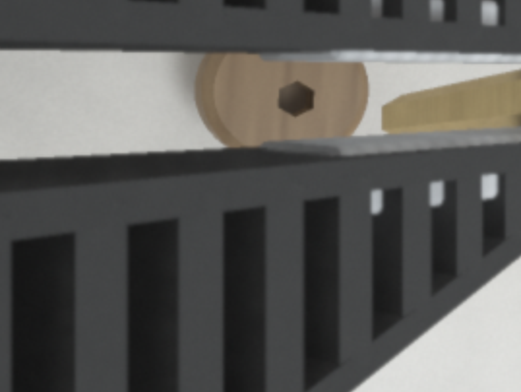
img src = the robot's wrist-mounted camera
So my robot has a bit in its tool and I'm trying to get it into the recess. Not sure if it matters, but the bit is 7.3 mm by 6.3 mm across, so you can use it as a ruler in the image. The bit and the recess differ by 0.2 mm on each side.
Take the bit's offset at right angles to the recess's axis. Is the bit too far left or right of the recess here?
right
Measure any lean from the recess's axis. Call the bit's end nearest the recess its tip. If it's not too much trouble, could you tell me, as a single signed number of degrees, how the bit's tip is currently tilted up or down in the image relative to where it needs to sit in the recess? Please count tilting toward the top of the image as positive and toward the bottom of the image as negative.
-4°
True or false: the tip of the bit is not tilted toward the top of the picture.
True
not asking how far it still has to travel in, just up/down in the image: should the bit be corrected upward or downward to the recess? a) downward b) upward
b
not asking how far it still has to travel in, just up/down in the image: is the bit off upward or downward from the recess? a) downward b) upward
a
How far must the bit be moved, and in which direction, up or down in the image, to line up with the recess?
2 mm up
